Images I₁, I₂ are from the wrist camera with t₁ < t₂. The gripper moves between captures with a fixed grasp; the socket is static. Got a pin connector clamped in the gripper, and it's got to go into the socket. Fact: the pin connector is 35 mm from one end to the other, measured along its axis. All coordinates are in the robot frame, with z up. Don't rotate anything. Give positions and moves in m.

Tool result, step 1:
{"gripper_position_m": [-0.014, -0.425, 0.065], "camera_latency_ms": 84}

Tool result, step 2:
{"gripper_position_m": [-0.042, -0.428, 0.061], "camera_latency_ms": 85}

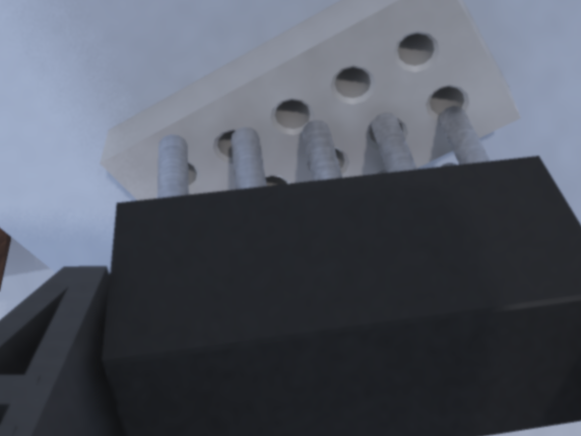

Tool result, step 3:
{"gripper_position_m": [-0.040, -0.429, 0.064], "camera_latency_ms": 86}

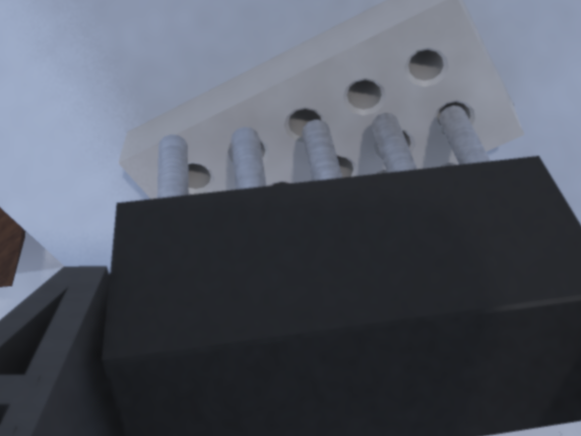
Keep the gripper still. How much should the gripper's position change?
[0.000, 0.000, 0.000]
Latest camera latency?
86 ms
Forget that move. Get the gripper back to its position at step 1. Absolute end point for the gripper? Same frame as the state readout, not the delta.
[-0.014, -0.425, 0.065]
